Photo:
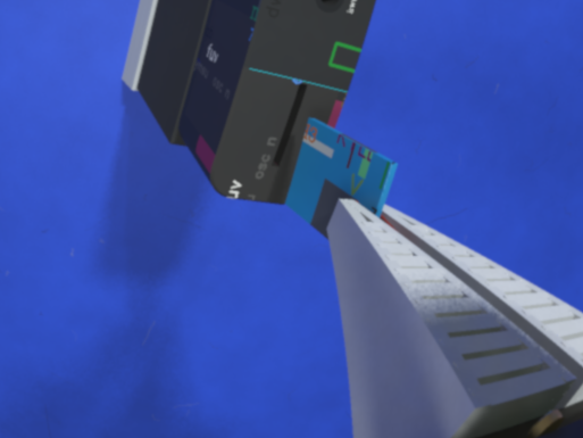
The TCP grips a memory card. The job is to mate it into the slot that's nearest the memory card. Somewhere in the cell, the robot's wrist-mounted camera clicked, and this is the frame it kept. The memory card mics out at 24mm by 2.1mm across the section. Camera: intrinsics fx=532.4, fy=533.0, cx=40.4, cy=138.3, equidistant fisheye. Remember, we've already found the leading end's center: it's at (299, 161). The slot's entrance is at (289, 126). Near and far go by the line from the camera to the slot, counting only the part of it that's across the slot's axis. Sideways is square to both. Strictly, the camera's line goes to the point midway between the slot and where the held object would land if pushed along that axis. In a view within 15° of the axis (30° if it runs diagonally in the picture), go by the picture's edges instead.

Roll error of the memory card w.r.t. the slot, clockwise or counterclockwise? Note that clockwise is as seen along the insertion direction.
Counterclockwise
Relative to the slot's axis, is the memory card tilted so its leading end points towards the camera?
Yes
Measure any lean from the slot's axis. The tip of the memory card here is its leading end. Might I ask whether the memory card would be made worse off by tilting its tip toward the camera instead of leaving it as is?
Yes
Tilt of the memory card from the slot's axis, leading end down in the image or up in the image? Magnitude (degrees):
Down, 8°
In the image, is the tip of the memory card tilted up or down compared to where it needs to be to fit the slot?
down
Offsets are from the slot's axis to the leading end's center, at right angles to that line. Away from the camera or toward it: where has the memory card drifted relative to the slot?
Away from it
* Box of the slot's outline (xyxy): [271, 82, 307, 166]
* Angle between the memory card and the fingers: 10°
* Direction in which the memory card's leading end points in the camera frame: [-0.15, -0.33, 0.93]
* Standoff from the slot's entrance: 8.3 mm
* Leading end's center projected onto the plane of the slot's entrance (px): (286, 148)
